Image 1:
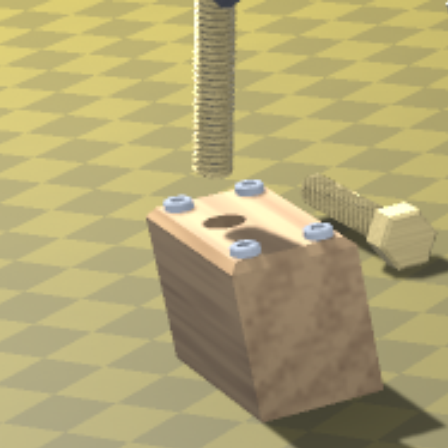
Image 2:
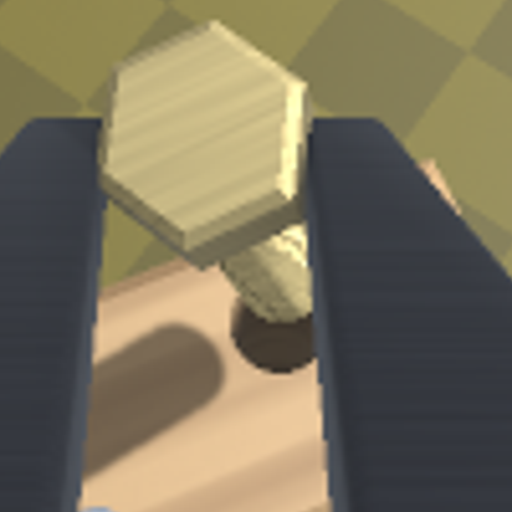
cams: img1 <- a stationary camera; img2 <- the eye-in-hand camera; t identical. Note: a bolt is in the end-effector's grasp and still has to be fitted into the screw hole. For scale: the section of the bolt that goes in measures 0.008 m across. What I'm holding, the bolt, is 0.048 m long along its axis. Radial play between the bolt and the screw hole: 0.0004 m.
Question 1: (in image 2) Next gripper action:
Tilt the bolt's tail end 7° right and 13° to the far side, pivoting on its tip. Then push it straight in.
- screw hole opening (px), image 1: [224, 221]
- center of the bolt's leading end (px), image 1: [212, 170]
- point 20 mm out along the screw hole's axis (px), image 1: [204, 124]
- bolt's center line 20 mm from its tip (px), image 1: [214, 76]
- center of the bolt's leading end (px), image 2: [283, 273]
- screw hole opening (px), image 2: [278, 322]
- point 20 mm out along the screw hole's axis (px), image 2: [286, 228]
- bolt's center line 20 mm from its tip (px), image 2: [253, 223]
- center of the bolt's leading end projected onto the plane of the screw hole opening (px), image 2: [279, 321]
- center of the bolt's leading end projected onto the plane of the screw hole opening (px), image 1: [223, 221]
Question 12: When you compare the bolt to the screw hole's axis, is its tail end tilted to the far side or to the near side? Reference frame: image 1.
near side
